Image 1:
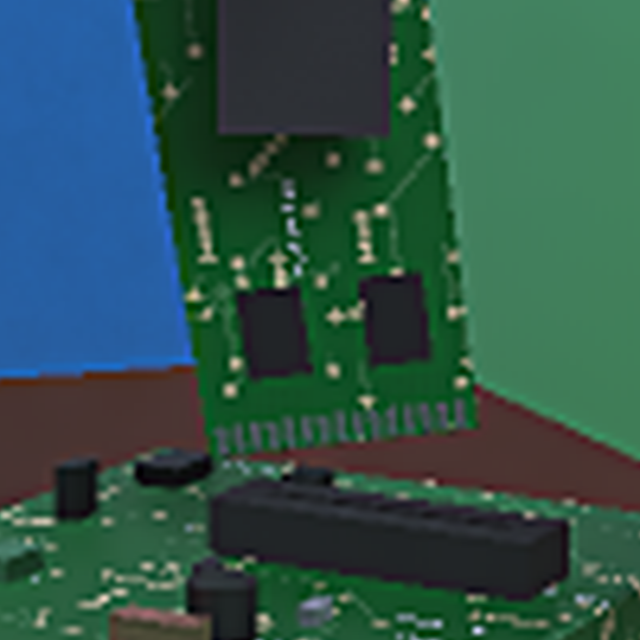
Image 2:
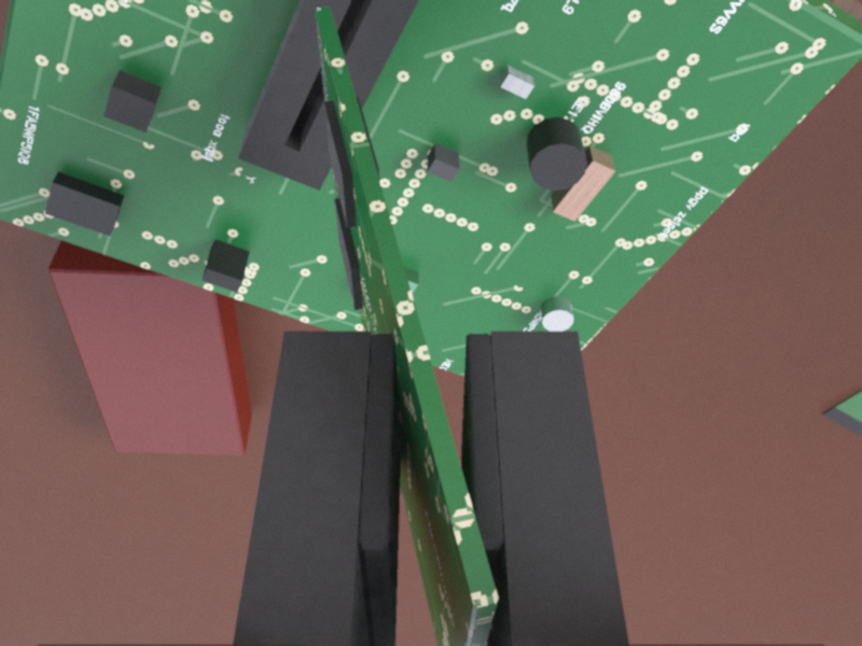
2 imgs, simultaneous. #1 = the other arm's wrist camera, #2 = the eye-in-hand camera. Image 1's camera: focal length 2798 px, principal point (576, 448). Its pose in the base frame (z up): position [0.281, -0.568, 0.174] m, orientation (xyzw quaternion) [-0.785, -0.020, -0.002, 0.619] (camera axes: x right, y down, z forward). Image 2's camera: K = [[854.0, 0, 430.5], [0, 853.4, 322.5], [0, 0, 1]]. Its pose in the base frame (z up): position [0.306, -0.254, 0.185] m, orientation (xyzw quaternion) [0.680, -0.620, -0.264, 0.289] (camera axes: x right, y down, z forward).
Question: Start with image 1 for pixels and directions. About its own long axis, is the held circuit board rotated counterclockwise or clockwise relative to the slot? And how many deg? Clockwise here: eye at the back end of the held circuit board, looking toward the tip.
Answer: Counterclockwise, 27 deg
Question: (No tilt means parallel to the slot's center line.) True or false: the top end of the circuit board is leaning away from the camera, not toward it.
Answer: False
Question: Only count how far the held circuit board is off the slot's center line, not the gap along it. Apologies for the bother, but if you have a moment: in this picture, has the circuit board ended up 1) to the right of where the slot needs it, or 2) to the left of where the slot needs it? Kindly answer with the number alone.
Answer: 2
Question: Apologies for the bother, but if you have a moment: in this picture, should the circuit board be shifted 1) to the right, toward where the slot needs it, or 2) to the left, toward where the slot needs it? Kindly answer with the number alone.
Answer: 1
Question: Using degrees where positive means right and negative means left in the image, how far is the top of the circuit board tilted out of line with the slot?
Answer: -8°
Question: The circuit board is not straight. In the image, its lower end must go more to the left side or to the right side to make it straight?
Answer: left
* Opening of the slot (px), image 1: (387, 509)
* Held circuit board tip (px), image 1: (344, 440)
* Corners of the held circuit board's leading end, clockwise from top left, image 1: (211, 452), (478, 422), (478, 428), (210, 459)
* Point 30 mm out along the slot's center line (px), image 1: (390, 259)
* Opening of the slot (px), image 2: (338, 50)
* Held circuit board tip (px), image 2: (333, 123)
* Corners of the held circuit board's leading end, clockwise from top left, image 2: (314, 7), (329, 5), (348, 214), (336, 215)
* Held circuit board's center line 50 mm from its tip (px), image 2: (429, 499)
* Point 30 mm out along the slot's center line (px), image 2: (315, 202)
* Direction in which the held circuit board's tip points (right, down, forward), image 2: [-0.23, -0.79, 0.57]
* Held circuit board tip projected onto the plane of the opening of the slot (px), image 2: (338, 87)
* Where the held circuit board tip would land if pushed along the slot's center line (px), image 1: (344, 507)
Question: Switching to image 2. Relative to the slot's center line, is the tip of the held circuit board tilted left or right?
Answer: Left
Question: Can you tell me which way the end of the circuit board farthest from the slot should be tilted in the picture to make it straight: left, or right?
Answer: Left
